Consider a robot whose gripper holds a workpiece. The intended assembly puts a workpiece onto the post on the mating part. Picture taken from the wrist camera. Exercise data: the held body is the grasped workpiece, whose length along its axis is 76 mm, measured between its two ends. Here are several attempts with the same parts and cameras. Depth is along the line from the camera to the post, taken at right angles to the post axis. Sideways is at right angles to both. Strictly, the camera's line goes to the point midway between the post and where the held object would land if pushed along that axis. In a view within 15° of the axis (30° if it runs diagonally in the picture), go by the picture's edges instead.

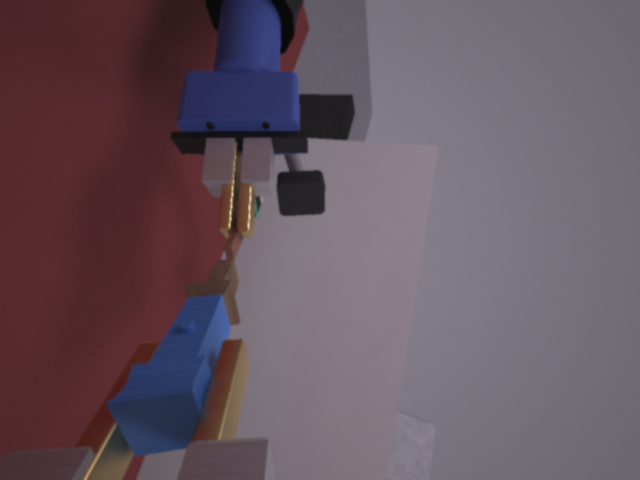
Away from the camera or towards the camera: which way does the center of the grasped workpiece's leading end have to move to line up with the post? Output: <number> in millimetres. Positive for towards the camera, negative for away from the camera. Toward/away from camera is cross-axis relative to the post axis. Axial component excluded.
4
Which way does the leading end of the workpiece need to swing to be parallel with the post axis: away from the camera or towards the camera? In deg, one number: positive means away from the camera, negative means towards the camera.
-8
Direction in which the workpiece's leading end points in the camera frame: [-0.10, -0.38, 0.92]
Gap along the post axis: 10 mm

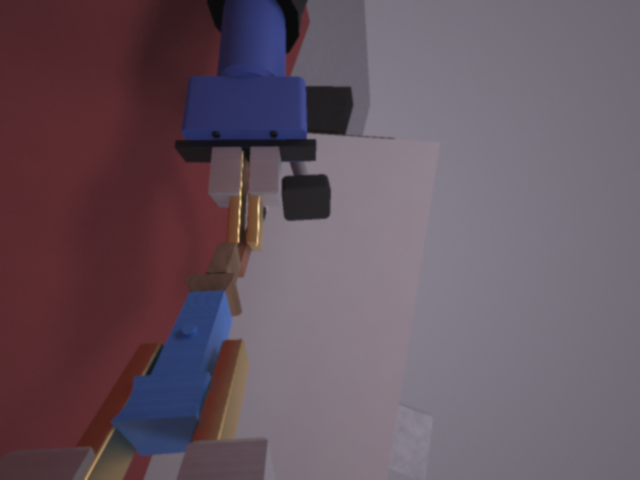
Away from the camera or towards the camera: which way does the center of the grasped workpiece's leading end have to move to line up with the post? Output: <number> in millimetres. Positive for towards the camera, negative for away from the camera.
-9
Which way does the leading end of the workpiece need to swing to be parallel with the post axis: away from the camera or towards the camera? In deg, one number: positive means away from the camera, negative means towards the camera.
1
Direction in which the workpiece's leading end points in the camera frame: [-0.07, -0.55, 0.83]
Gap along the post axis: 2 mm

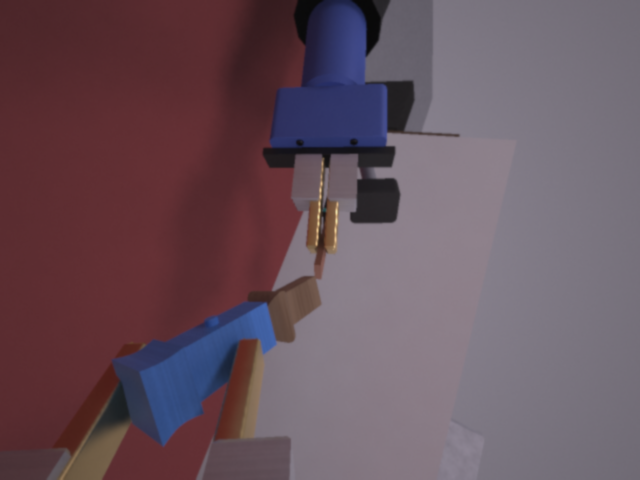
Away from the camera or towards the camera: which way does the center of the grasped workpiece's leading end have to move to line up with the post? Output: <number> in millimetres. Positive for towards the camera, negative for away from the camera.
-4
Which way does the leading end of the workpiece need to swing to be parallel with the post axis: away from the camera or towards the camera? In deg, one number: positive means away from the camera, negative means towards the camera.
-11
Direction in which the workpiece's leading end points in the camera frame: [0.56, -0.22, 0.80]
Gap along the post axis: 18 mm

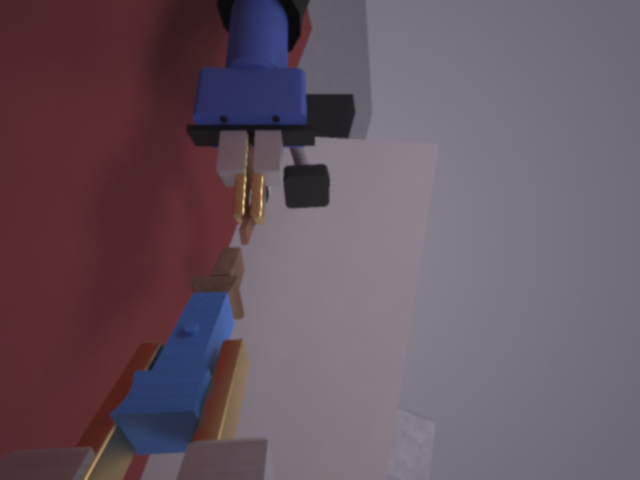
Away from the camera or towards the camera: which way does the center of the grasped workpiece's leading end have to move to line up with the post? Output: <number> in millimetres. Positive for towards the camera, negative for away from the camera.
0
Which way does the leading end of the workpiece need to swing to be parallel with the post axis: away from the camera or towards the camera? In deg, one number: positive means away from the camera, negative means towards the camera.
0
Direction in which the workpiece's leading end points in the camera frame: [-0.05, -0.50, 0.87]
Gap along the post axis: 22 mm

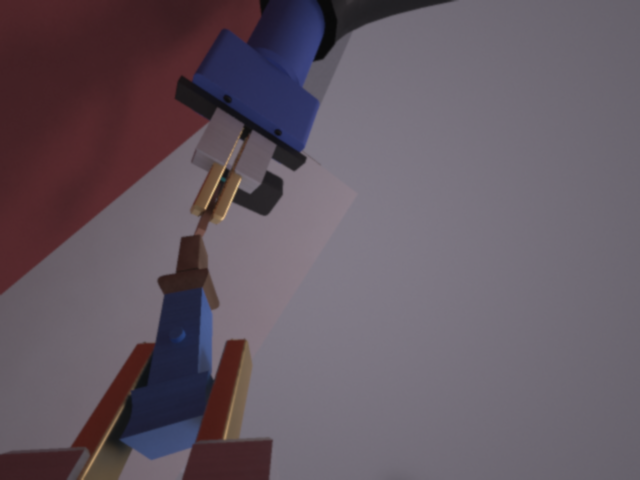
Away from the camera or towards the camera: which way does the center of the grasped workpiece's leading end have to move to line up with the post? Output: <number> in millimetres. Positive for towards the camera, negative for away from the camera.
-4
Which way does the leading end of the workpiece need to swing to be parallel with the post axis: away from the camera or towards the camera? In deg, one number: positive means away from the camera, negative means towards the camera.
1
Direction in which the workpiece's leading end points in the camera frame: [-0.28, -0.62, 0.73]
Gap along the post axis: 14 mm

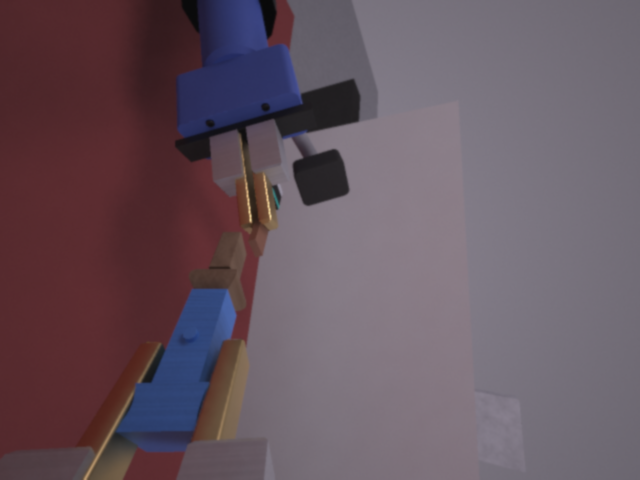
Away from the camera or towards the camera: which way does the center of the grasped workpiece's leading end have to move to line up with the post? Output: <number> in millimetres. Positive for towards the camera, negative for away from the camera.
0
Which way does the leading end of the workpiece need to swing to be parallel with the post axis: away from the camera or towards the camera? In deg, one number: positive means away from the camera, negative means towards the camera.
11
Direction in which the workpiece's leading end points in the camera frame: [-0.02, -0.66, 0.76]
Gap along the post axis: 2 mm

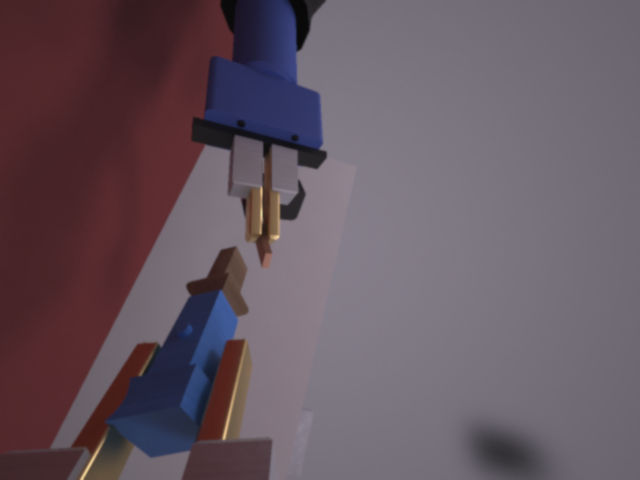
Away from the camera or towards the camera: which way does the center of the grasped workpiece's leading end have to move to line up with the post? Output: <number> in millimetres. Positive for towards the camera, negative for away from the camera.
-8
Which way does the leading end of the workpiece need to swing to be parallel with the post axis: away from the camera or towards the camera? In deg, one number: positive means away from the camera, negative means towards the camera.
-5
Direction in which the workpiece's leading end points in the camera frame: [-0.05, -0.50, 0.87]
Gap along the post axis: 4 mm

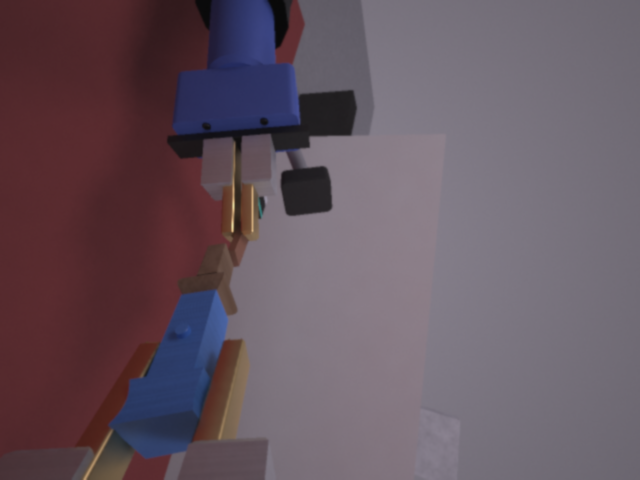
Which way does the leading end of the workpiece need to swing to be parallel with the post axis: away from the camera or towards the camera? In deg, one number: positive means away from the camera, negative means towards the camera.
0
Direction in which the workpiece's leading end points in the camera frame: [-0.13, -0.53, 0.84]
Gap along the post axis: 2 mm
